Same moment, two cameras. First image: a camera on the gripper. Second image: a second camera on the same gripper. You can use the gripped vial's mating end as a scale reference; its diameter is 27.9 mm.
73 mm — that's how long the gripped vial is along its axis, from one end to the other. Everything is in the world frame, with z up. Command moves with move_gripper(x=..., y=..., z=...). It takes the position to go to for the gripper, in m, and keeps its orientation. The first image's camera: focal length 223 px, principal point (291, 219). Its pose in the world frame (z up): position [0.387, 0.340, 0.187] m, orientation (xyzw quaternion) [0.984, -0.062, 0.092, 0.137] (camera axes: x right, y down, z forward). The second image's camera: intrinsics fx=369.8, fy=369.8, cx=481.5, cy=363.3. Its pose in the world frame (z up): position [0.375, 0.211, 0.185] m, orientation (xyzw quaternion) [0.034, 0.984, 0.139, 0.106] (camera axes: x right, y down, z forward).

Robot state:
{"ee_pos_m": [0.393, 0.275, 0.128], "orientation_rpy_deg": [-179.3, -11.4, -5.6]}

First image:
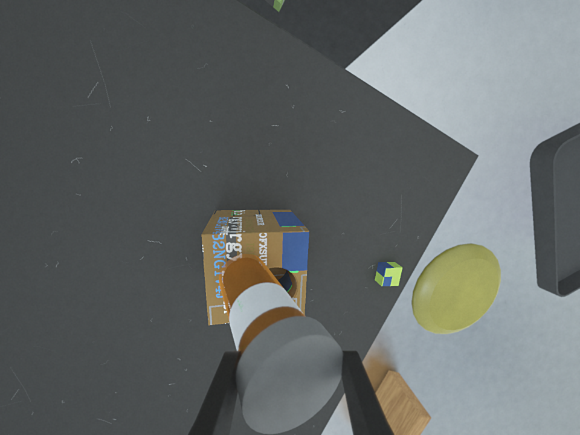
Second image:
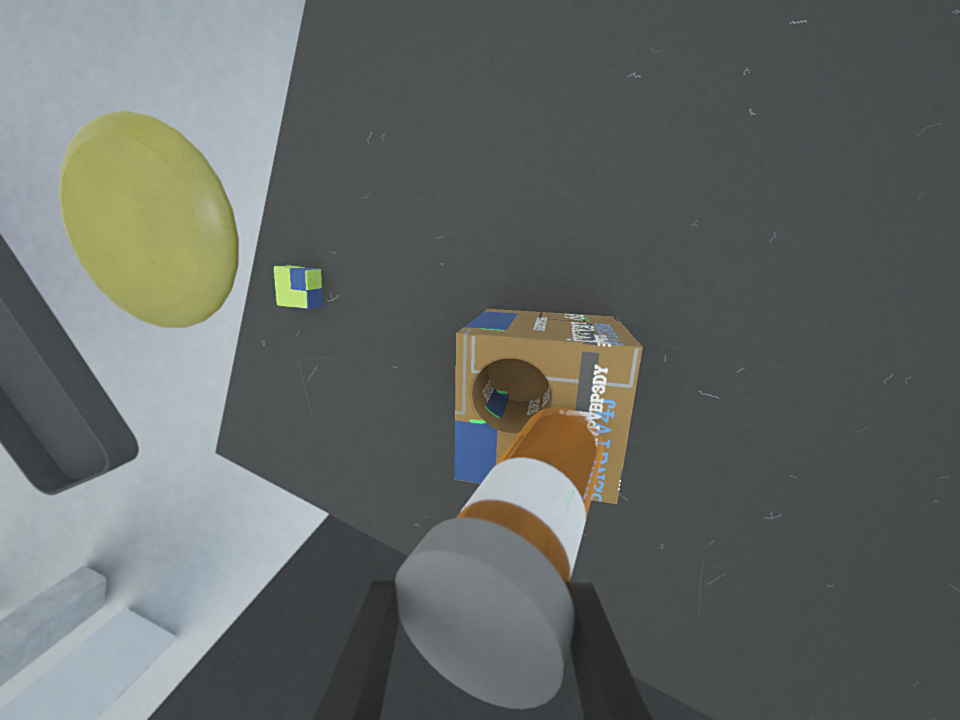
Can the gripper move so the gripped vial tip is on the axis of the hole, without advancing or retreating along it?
move_gripper(x=0.411, y=0.259, z=0.128)
